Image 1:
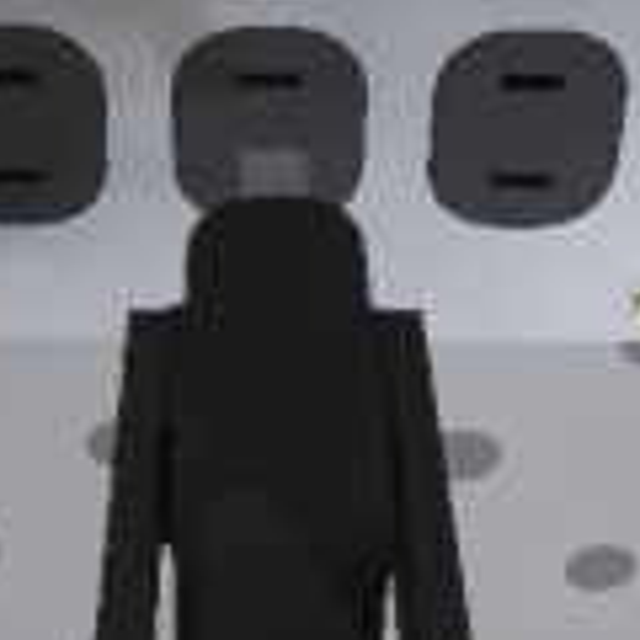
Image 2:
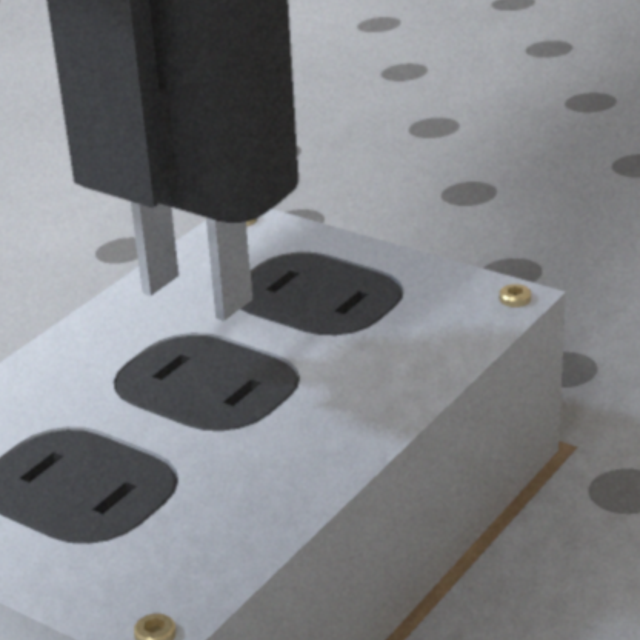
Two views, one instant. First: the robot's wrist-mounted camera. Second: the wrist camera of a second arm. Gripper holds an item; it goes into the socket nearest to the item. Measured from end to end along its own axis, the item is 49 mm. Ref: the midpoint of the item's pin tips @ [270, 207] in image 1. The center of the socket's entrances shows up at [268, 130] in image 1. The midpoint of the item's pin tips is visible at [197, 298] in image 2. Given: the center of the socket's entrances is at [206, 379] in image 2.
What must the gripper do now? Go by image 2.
It's lined up and straight, so push it straight in.
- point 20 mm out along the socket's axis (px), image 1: [271, 250]
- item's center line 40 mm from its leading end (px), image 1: [278, 531]
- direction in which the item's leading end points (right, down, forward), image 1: [-0.01, -0.46, 0.89]
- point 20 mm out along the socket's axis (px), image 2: [192, 256]
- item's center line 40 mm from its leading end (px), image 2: [167, 18]
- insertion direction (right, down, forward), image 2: [0.06, 0.81, 0.58]
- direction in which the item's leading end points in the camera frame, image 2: [0.06, 0.81, 0.58]
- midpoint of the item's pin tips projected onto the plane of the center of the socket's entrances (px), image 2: [206, 379]
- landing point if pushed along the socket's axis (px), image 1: [269, 130]
